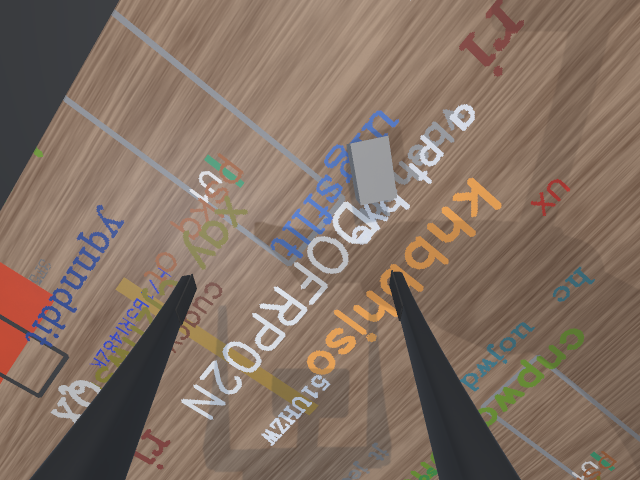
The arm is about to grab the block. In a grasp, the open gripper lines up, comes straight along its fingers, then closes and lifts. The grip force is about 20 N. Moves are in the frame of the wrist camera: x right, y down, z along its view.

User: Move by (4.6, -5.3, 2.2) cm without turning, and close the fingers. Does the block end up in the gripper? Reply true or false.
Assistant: false

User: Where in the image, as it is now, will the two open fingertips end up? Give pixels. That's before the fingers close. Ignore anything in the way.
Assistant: (290, 182) and (463, 179)
